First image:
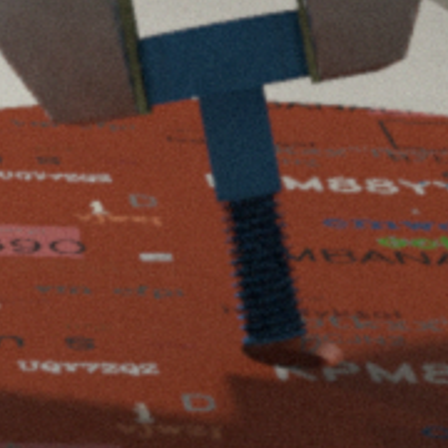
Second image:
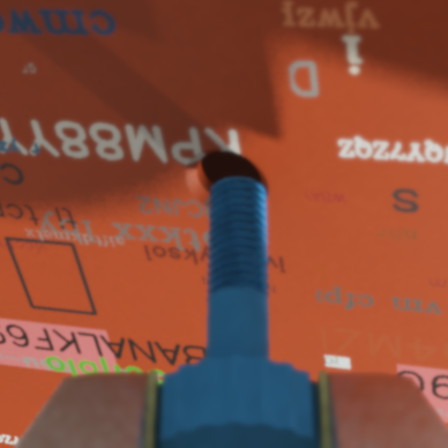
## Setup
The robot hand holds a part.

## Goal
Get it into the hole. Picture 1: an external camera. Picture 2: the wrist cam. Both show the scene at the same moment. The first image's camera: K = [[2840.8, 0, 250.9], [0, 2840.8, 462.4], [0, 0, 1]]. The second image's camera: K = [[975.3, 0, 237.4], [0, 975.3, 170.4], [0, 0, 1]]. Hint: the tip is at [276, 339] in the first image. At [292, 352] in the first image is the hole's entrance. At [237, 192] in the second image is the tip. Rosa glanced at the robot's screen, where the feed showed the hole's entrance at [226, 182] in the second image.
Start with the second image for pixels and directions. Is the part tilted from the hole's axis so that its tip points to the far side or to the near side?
Near side

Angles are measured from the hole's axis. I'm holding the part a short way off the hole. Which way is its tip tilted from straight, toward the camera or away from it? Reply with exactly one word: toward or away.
toward
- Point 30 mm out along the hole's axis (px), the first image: [318, 12]
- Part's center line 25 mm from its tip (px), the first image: [223, 53]
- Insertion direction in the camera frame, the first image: [-0.07, 0.93, 0.36]
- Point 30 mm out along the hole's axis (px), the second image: [127, 417]
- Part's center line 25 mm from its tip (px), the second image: [237, 425]
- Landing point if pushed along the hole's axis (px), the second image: [240, 185]
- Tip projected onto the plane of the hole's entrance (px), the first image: [275, 350]

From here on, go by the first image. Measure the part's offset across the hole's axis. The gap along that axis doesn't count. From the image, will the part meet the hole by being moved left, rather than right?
No

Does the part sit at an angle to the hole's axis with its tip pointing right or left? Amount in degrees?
Right, 15°

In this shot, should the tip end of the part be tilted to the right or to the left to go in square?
It should be tilted to the left.
